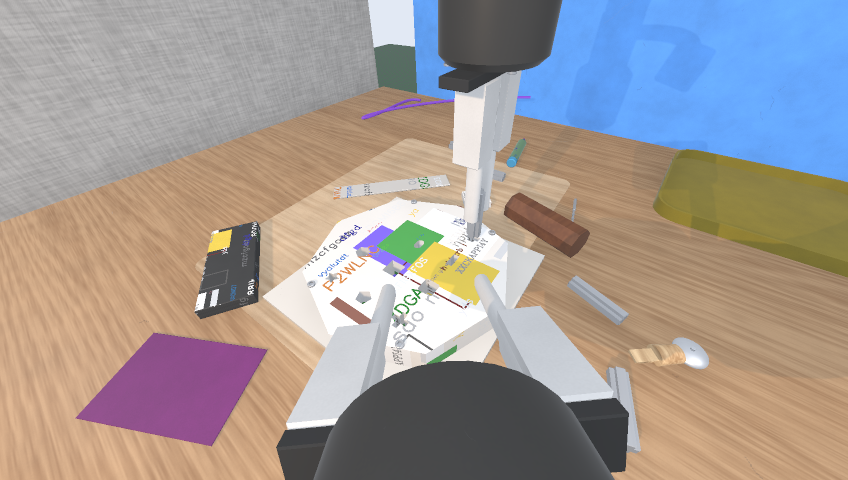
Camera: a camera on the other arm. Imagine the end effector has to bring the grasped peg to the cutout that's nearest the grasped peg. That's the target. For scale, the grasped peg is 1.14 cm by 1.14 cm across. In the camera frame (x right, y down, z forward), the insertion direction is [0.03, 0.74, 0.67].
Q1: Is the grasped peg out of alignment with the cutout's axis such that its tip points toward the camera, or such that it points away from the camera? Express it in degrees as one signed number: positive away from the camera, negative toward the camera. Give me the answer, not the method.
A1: 0.0
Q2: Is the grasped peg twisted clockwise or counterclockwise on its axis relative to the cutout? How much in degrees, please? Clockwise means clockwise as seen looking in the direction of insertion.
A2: Can't tell exactly from this view: somewhere between 17.0° clockwise and 12.0° counterclockwise. A closer look or another angle would help.
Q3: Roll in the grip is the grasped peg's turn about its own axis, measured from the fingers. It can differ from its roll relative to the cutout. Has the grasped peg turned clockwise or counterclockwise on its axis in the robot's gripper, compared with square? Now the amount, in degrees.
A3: Hard to tell from this view: somewhere between 25.0° clockwise and 4.0° counterclockwise. A closer look or another angle would help.
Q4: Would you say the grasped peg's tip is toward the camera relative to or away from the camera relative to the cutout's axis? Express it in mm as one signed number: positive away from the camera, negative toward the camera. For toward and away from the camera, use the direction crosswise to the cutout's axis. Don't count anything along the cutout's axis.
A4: 0
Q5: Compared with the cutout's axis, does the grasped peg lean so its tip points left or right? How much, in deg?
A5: 0.0°
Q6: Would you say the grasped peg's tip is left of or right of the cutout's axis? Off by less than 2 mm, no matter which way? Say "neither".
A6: neither
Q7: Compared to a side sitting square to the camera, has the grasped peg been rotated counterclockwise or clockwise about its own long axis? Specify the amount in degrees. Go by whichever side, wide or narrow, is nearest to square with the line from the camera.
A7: Unclear from this view: probably between 37.0° clockwise and 9.0° clockwise. I'd look again from closer, or from another side.
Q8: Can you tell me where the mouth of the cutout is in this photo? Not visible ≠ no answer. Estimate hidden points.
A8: (473, 236)
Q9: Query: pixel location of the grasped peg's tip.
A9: (473, 234)
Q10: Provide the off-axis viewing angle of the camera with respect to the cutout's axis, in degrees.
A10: 48.8°
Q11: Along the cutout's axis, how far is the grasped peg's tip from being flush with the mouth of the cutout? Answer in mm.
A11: 3 mm
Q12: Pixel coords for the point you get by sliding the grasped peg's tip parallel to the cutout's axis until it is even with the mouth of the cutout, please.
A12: (473, 236)
